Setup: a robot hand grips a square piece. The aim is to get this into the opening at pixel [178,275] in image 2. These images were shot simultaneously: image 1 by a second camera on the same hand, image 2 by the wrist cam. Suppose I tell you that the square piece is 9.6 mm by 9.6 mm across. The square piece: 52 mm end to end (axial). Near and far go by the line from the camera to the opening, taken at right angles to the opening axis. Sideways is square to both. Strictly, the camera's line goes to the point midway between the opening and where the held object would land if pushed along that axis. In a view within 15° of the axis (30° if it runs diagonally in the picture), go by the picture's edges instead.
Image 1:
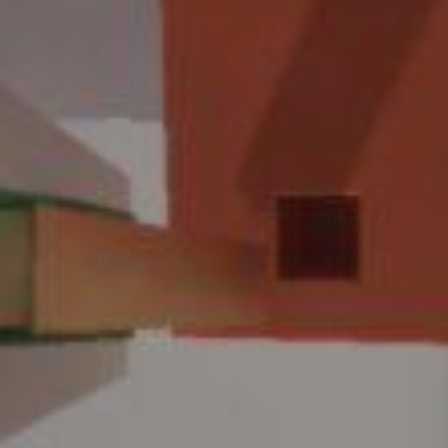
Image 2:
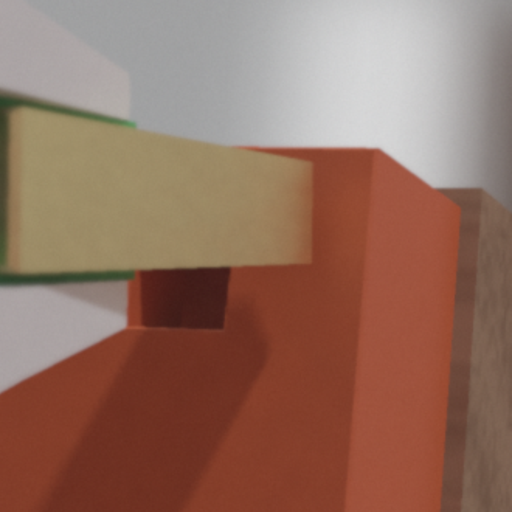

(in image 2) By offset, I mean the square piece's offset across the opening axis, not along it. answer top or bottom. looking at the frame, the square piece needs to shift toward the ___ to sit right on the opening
bottom

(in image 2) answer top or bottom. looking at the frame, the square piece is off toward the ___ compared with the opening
top

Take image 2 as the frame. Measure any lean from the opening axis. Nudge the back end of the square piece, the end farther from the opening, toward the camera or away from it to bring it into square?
Away from it

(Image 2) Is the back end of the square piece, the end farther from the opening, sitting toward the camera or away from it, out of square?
Toward the camera

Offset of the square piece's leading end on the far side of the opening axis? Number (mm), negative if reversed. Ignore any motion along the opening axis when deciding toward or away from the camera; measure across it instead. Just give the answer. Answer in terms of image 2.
-7.8

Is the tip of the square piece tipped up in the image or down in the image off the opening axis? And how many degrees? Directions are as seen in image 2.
Up, 8.0 deg
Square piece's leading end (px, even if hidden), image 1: (231, 285)
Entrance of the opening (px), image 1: (318, 237)
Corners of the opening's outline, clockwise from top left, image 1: (276, 194), (359, 195), (360, 280), (278, 278)
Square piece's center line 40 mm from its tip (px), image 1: (59, 274)
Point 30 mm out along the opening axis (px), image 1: (244, 266)
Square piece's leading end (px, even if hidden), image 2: (265, 212)
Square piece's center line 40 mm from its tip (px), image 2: (50, 197)
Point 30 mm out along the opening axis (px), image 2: (2, 219)
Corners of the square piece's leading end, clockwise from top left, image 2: (223, 168), (309, 167), (308, 258), (222, 258)
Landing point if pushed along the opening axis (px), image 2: (280, 219)
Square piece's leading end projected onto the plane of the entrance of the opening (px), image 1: (240, 282)

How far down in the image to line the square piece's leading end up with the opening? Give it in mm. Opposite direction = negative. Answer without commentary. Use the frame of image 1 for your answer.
-1.4

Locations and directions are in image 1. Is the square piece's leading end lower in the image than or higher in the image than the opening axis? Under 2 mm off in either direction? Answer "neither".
neither
